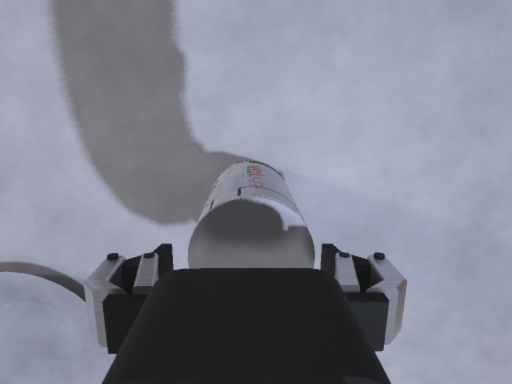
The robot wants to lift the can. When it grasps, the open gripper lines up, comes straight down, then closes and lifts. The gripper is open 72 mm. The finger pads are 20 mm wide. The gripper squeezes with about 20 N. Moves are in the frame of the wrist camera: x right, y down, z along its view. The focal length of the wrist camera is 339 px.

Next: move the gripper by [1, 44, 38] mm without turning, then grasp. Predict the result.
The fingers miss it, and close on air.
